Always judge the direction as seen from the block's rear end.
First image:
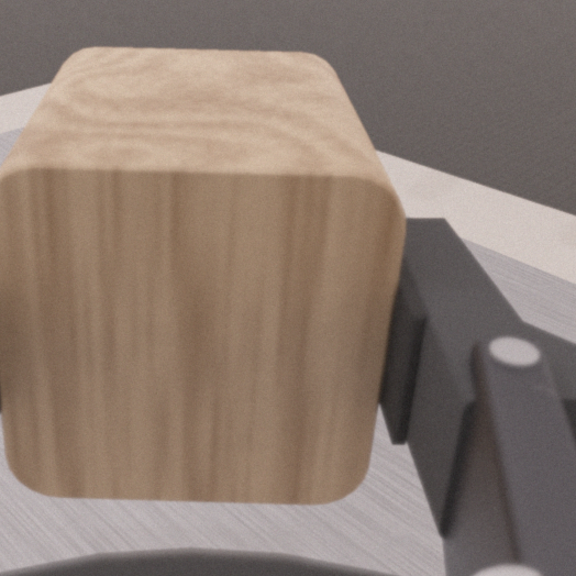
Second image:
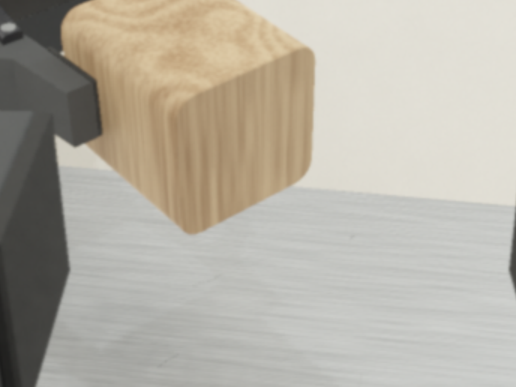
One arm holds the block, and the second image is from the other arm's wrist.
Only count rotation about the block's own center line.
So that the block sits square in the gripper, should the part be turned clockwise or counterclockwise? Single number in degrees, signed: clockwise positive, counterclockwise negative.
-1
